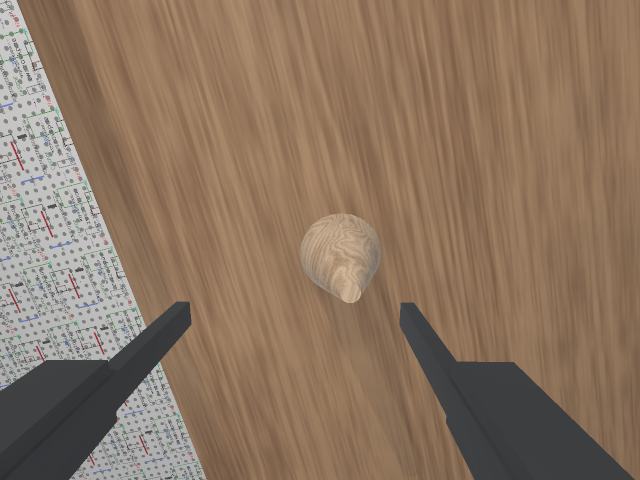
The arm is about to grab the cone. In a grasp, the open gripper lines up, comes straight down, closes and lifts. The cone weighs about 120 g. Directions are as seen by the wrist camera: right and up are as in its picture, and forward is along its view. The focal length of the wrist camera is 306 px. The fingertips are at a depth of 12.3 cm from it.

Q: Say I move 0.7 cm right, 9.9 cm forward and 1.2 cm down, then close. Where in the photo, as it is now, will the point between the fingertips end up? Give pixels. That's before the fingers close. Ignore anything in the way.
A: (316, 296)

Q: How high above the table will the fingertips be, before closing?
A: 8.2 cm

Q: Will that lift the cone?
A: No.
